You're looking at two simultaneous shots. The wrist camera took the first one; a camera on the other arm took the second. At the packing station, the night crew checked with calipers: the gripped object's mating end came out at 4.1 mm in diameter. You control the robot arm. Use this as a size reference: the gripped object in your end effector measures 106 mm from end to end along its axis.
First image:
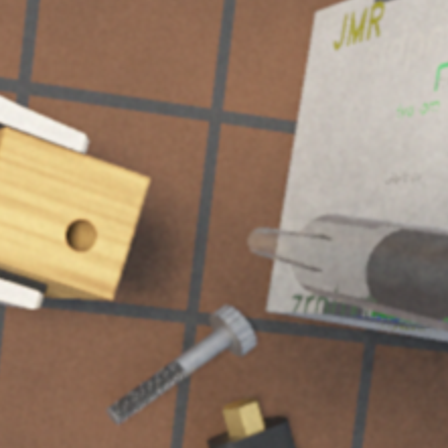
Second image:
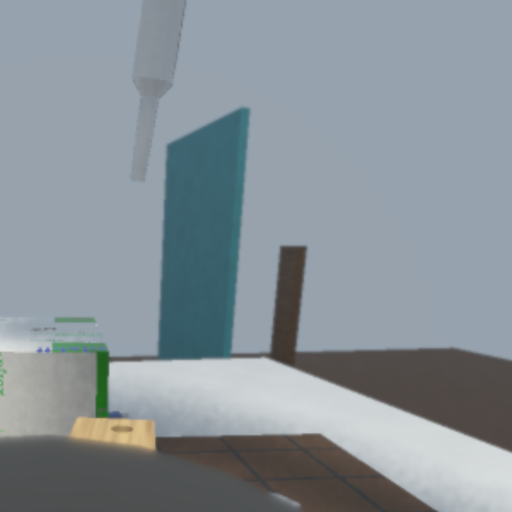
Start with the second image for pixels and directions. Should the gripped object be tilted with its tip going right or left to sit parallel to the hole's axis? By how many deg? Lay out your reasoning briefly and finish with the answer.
Tip at (137, 181)
30 mm back along its center line: (159, 31)
If it were straight, that would be at (141, 33)
The difference has a component of 17.8 px right
At about 4.66 px/mm, that's 17.8 / 4.66 = 3.8 mm
Its rear end leans asin(3.8 / 30) = 7° that way, so its tip points left
Answer: 7° right
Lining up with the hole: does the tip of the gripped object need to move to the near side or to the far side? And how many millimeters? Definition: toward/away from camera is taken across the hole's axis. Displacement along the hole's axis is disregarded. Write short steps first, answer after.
The second image: tip at (137, 181), hole at (122, 429)
The first image: tip at (260, 241), hole at (81, 235)
Let g be the gap along the axis, d the offset away from the second image's camera, and s the offset to the right in the second image
s ≈ 2.0 mm
In the second image it looks 57.4 mm out along the axis: 0.95 g + 0.32 d = 57.4
In the first image it looks 21.9 mm out along the axis: 0.33 g + 0.88 d - 0.35 s = 21.9
Solving: g = 59.3 mm, d = 3.5 mm
Answer: 3.5 mm to the near side
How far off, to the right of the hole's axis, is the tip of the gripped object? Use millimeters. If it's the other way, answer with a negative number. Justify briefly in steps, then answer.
Tip at (137, 181), hole at (122, 429)
Gap along the axis ≈ 59.5 mm
Pushed straight in, it lands at (129, 425)
Its miss has a component of 7.6 px right
Scale that way ≈ 3.89 px/mm
Offset = 7.6 / 3.89 = 2.0 mm
Answer: 2.0
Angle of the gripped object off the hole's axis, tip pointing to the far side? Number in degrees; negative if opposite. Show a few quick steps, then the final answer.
If it were straight, the gripped object would be seen about 95° from end-on
It's seen about 92° from end-on
Its rear end leans 95 - 92 = 3° to the near side, so its tip points to the far side
Answer: 3
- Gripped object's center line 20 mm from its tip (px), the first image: (329, 255)
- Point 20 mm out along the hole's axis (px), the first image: (125, 231)
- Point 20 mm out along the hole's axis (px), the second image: (124, 351)
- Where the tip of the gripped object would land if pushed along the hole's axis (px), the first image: (95, 252)
